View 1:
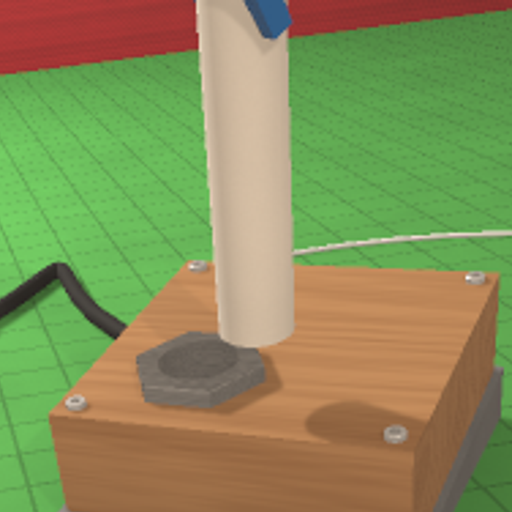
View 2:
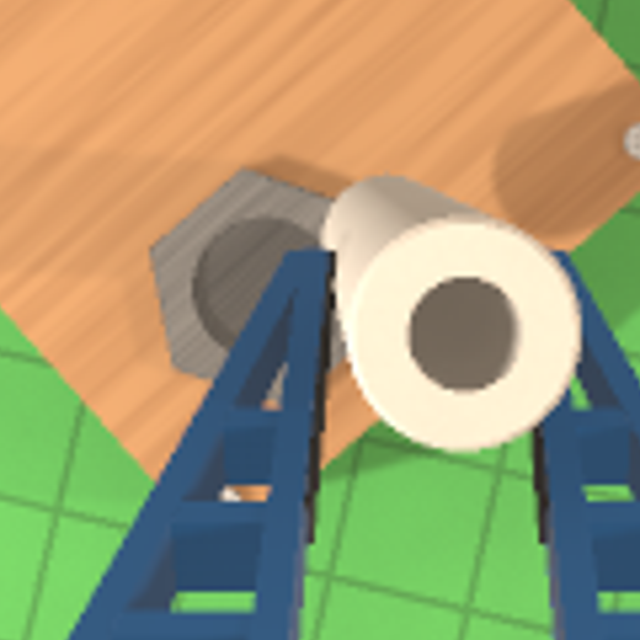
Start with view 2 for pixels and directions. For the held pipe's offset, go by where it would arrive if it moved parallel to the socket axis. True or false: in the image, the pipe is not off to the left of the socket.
True

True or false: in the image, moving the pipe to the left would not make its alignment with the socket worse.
True

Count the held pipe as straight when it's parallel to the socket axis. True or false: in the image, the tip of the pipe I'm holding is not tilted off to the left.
False

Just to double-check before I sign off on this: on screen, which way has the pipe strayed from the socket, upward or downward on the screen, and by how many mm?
Upward, 8.0 mm
